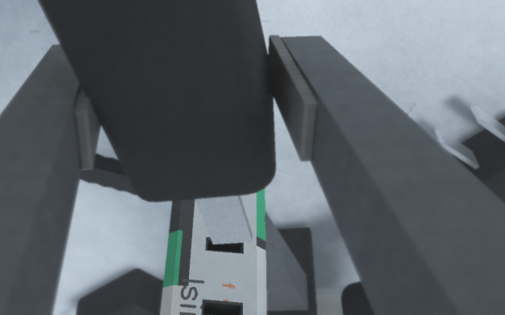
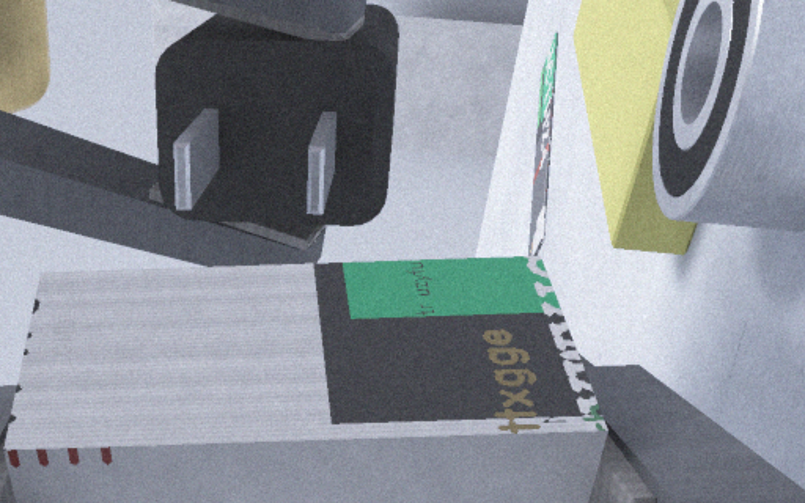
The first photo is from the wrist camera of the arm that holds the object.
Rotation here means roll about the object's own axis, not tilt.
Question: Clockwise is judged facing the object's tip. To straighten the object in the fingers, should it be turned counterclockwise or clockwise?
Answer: clockwise
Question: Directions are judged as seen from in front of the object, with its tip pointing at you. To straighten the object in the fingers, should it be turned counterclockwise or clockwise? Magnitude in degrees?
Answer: 8° clockwise
